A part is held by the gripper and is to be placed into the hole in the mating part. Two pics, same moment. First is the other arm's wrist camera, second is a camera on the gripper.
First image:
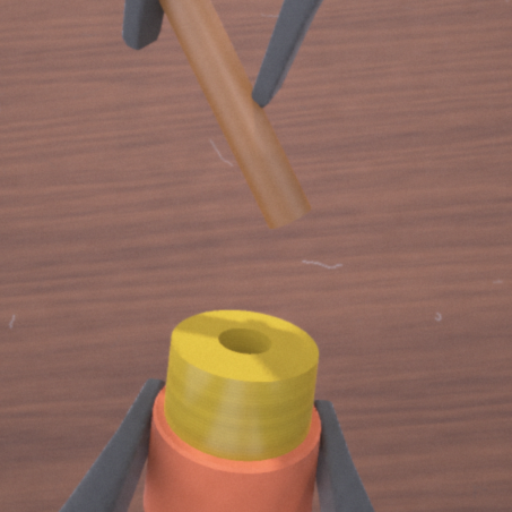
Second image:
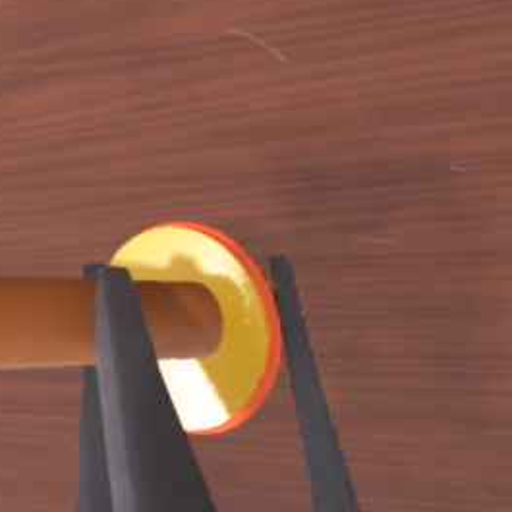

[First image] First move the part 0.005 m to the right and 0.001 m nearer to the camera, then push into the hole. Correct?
Not yet. That move goes the wrong way. Tilt the part's tail end 32° to the right, pivoting on its tip. Move the part 0.005 m to the left and 0.001 m nearer to the camera. Then guide it straight in.
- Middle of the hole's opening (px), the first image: (245, 340)
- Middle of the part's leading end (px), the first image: (290, 217)
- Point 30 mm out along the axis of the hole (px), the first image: (267, 142)
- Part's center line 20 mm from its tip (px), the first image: (232, 98)
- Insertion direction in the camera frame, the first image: [-0.11, 0.99, 0.01]
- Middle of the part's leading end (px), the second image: (197, 318)
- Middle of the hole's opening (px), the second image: (178, 322)
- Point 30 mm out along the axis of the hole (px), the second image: (138, 327)
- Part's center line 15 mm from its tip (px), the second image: (102, 320)
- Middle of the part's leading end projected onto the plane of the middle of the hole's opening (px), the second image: (213, 317)
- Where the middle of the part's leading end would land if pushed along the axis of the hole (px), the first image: (276, 342)
